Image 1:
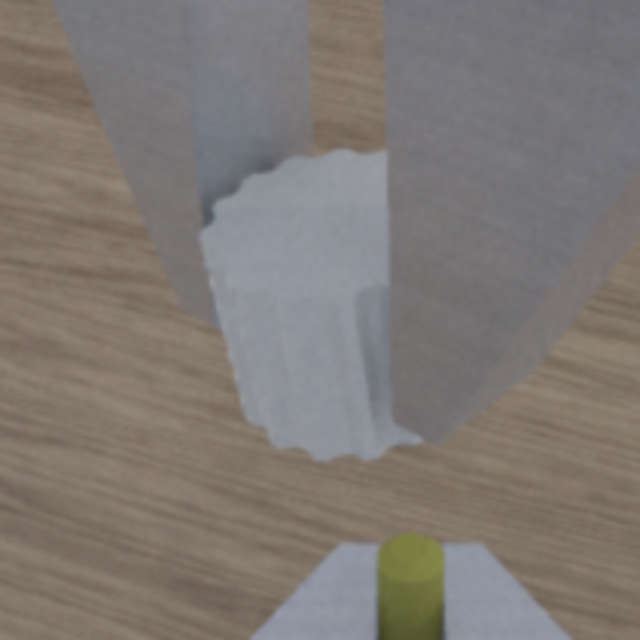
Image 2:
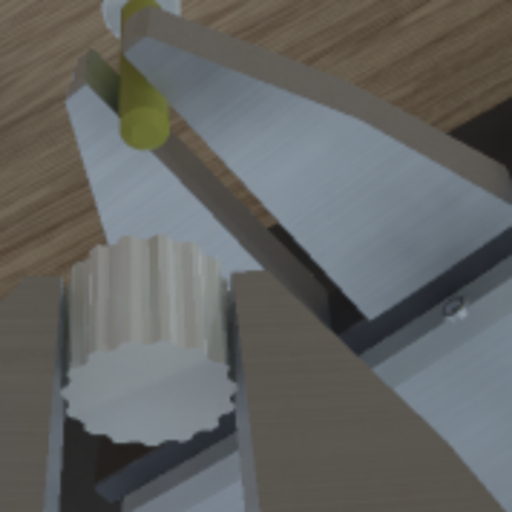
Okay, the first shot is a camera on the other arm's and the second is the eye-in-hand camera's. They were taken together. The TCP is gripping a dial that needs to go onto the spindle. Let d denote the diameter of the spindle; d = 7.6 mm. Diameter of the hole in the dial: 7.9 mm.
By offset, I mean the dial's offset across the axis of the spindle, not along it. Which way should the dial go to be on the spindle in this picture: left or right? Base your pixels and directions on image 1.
right

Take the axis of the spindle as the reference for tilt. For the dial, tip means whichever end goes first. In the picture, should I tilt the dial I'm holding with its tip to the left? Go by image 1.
Yes

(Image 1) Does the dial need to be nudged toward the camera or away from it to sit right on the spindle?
Away from it

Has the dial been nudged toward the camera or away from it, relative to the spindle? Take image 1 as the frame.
Toward it

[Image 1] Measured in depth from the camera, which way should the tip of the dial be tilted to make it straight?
Toward the camera
